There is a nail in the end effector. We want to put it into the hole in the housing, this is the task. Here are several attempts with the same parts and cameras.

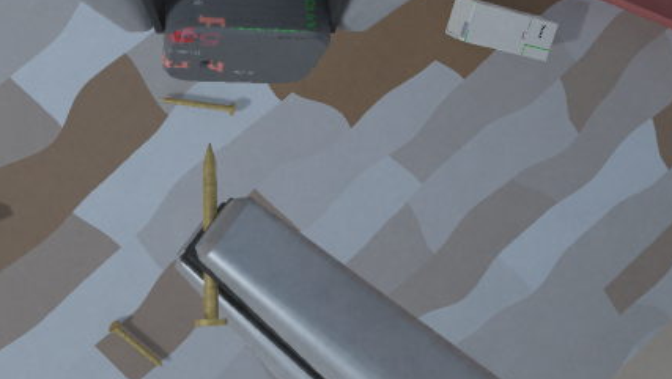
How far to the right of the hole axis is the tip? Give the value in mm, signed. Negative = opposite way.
0
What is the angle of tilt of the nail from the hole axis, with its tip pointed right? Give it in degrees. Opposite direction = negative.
-0.4
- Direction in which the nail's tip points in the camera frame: [-0.04, -0.92, 0.40]

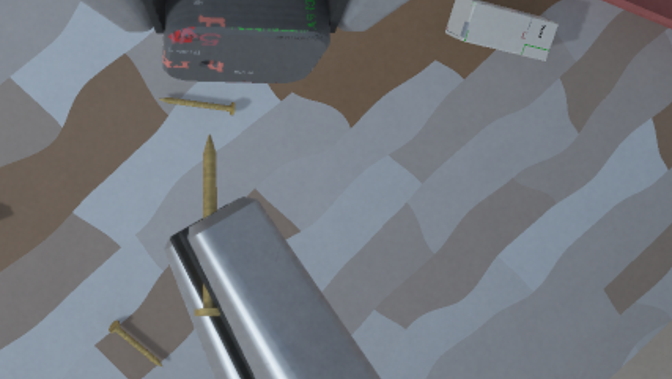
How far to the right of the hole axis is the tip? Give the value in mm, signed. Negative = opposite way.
0
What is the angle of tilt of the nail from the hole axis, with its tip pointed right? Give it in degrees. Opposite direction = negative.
0.0
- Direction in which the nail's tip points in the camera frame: [-0.04, -0.92, 0.40]
